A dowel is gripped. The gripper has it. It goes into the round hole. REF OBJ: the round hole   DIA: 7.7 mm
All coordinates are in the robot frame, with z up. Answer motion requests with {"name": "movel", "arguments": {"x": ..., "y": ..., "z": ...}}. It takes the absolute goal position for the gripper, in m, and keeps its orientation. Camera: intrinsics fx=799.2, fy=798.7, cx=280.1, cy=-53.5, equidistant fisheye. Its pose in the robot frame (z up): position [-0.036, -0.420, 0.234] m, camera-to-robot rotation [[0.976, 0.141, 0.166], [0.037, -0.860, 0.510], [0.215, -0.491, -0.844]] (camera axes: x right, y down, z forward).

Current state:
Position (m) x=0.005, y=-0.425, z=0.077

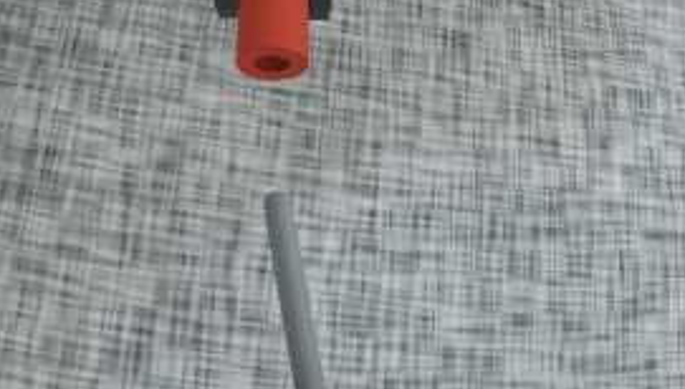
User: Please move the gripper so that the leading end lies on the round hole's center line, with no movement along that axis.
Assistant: {"name": "movel", "arguments": {"x": 0.003, "y": -0.425, "z": 0.080}}
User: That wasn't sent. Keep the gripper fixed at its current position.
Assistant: {"name": "movel", "arguments": {"x": 0.005, "y": -0.425, "z": 0.077}}
